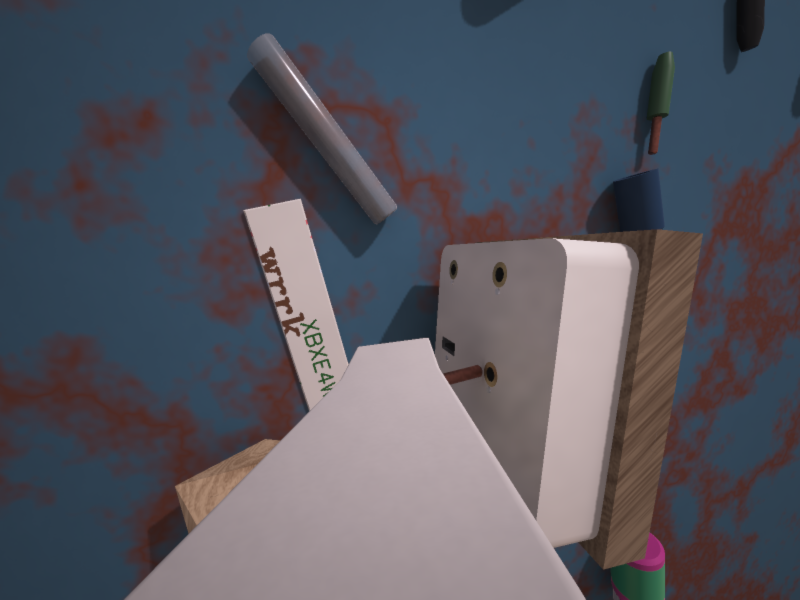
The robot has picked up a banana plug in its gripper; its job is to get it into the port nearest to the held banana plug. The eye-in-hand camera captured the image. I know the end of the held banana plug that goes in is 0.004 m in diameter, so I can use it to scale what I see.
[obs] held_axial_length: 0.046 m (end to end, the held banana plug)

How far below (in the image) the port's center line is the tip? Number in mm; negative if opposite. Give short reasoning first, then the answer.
Tip at (480, 370), port at (490, 374)
Gap along the axis ≈ 0.4 mm
Pushed straight in, it lands at (481, 370)
Its miss has a component of 4.6 px up in the image
Scale that way ≈ 3.19 px/mm
Offset = 4.6 / 3.19 = 1.4 mm
Answer: -1.4

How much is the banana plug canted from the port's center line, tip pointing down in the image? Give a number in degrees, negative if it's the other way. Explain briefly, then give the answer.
Tip at (480, 370)
10 mm back along its center line: (452, 377)
If it were straight, that would be at (452, 371)
The difference has a component of 5.7 px down in the image
At about 3.19 px/mm, that's 5.7 / 3.19 = 1.8 mm
Its rear end leans asin(1.8 / 10) = 10° that way, so its tip points up in the image
Answer: -10

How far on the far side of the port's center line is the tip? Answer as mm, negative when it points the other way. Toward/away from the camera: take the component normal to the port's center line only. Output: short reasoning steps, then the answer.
Tip at (480, 370), port at (490, 374)
Gap along the axis ≈ 0.4 mm
Pushed straight in, it lands at (481, 370)
Its miss has a component of 8.4 px away from the camera
Scale that way ≈ 1.6 px/mm
Offset = 8.4 / 1.6 = 5.2 mm
Answer: 5.2
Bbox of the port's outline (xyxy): [486, 367, 494, 381]
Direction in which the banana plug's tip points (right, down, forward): [0.95, -0.18, 0.24]
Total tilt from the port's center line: 11°
